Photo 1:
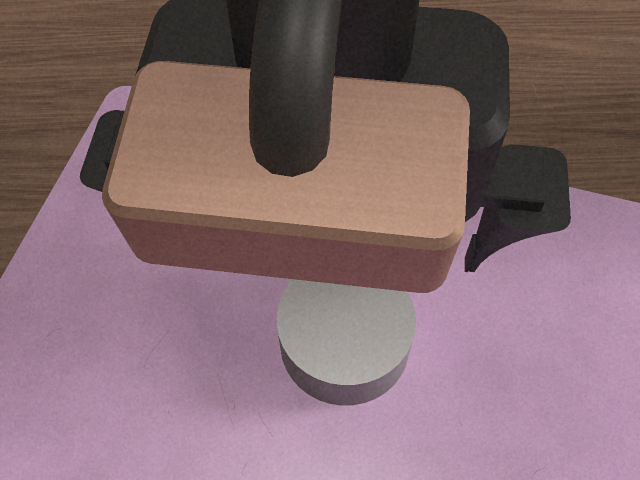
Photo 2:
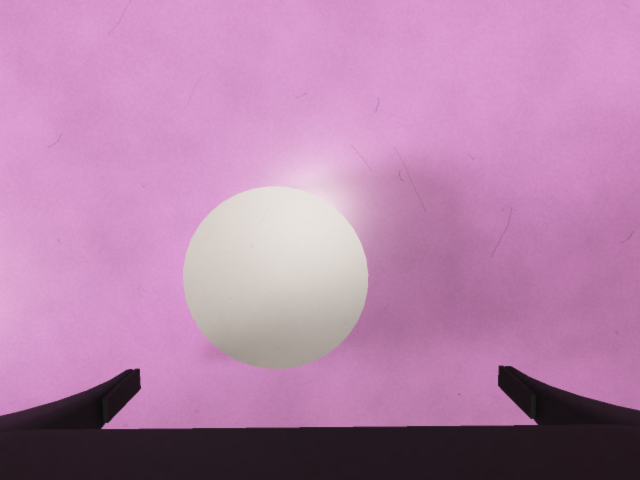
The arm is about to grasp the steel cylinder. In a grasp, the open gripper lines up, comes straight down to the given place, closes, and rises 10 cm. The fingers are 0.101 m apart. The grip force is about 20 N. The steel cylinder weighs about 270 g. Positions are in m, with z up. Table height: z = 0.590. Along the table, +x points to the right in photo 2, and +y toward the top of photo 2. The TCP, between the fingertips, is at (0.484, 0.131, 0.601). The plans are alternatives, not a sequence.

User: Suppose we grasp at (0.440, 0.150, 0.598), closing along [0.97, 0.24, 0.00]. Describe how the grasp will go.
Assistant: A finger hits the steel cylinder on the way in.

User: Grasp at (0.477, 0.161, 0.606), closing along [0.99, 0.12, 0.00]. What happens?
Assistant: It's held firmly, and lifts cleanly.

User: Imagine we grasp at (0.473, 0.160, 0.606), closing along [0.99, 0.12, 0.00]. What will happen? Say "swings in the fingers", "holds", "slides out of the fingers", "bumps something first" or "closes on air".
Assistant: holds

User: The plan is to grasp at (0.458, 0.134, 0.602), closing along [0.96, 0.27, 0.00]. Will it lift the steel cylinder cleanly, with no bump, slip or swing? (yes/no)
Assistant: no

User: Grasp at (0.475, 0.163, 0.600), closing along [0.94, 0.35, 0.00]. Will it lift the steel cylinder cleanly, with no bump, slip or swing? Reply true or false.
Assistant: true

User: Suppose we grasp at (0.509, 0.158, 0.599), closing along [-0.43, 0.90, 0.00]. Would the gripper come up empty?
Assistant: Yes

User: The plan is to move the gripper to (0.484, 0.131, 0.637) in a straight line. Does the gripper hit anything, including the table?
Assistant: No

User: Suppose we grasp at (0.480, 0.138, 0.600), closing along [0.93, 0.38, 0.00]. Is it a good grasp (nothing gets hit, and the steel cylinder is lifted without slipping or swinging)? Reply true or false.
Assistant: false

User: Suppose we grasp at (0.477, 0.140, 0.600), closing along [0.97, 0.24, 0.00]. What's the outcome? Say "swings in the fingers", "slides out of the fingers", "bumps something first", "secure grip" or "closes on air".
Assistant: slides out of the fingers

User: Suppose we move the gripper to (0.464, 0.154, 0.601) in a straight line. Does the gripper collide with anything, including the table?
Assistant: No
